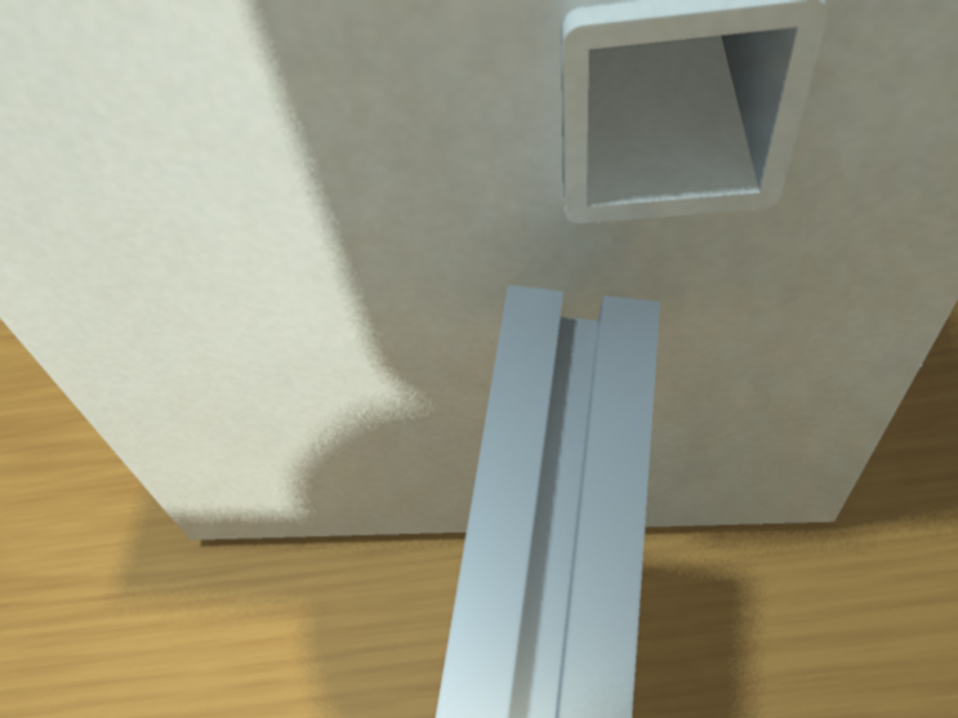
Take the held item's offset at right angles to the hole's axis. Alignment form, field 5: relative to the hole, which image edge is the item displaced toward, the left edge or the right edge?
Left edge
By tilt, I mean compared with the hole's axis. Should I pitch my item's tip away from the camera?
Yes.
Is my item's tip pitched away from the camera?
No.
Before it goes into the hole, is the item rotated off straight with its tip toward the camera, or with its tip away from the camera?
It's rotated with its tip toward the camera.
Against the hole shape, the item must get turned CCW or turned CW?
CCW
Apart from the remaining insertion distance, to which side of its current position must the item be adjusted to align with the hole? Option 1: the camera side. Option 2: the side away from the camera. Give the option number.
1
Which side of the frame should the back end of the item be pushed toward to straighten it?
Right
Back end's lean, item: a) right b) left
b
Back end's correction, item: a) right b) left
a
